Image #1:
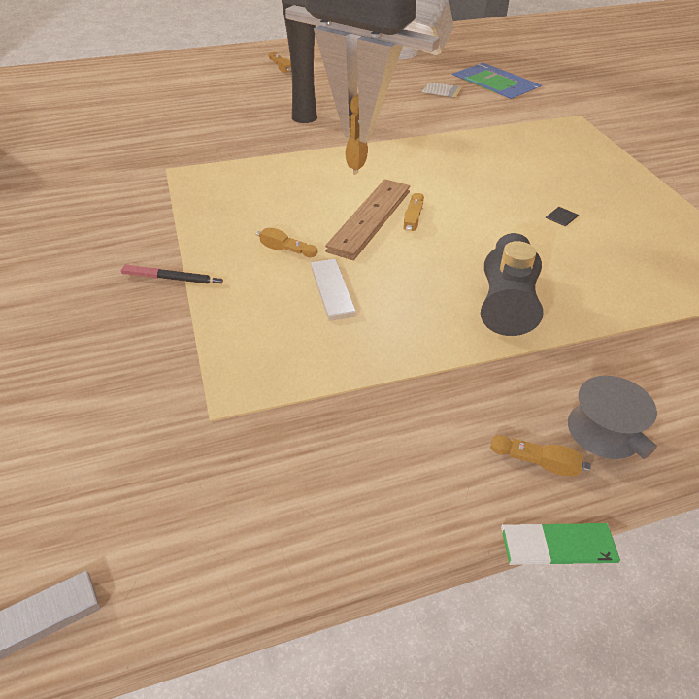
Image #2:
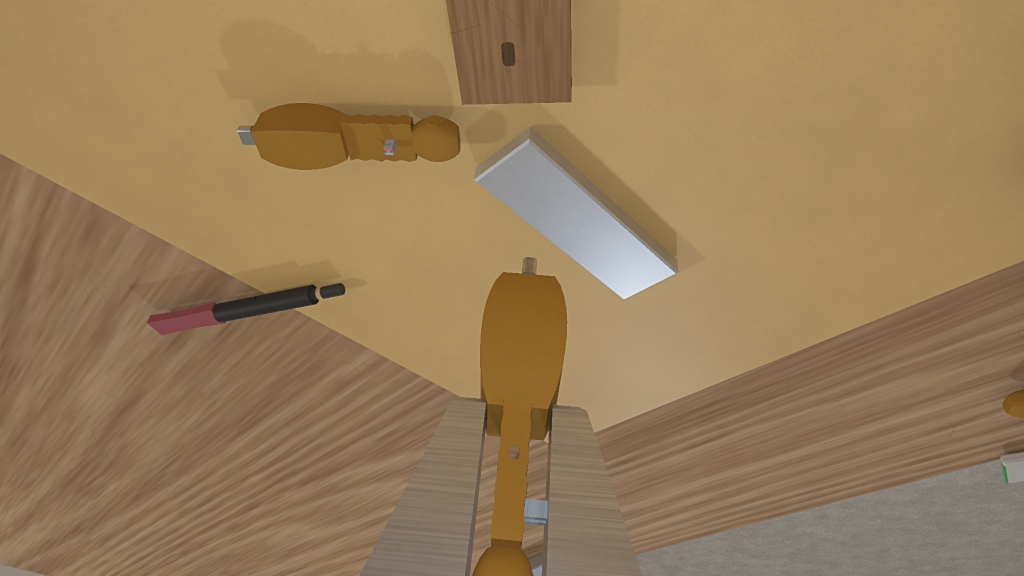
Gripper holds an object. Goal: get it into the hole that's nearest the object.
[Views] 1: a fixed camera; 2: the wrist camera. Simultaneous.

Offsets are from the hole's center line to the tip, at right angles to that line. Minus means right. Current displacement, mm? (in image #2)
-7.7 mm
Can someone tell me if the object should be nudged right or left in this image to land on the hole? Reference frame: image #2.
It should be nudged left.
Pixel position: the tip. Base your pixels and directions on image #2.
(529, 267)
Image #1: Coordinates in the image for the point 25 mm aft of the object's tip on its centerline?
(357, 138)
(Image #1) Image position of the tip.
(356, 173)
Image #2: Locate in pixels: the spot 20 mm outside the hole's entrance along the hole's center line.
(499, 112)
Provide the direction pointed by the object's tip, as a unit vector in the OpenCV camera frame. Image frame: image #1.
[-0.02, 0.72, 0.69]
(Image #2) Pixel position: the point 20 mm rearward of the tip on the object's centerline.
(519, 382)
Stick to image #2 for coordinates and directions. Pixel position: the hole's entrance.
(508, 54)
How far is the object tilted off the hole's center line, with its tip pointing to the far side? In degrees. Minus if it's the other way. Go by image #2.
1
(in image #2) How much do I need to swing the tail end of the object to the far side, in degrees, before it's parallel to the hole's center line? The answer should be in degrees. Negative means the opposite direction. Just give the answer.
1
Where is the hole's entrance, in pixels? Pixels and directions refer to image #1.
(345, 240)
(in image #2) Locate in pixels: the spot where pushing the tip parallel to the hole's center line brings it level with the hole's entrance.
(546, 55)
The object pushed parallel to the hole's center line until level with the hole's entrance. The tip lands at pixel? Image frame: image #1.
(354, 243)
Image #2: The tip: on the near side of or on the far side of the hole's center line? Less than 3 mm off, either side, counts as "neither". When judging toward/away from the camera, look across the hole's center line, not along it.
neither
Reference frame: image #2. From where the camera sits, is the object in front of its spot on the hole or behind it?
in front
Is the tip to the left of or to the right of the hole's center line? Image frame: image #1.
right
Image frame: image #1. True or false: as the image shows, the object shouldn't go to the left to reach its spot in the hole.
False
